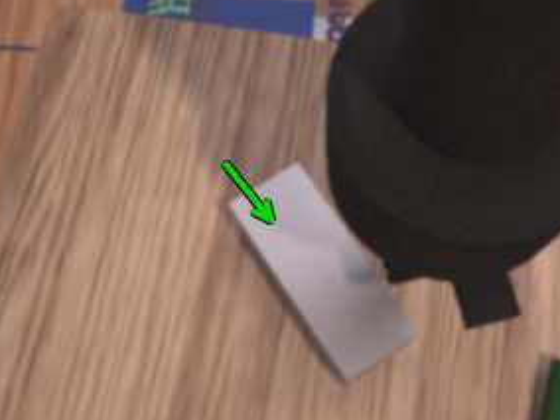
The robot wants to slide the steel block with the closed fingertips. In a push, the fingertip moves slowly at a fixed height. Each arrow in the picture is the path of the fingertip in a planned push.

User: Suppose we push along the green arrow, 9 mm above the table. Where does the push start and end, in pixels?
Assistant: From [226, 164] to [270, 219]

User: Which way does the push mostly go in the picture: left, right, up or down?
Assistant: down

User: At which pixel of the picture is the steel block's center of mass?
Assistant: [321, 276]

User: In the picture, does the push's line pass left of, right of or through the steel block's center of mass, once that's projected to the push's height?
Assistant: Through it

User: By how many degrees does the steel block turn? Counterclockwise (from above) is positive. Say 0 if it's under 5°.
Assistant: 0
